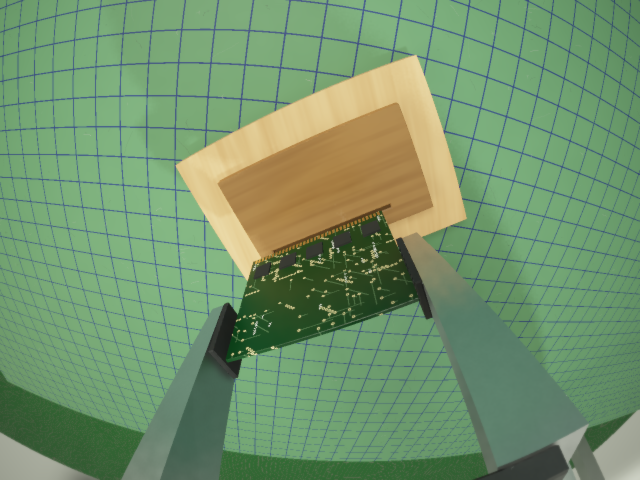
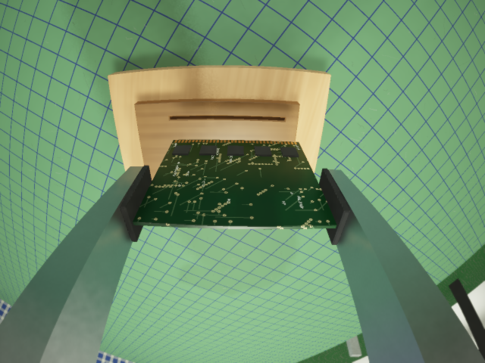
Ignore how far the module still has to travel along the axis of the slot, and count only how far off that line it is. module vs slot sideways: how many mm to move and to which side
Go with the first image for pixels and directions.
8 mm, right
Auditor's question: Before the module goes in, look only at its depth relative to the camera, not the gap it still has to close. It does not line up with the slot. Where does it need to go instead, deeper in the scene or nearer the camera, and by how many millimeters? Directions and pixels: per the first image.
Deeper in the scene, 5 mm
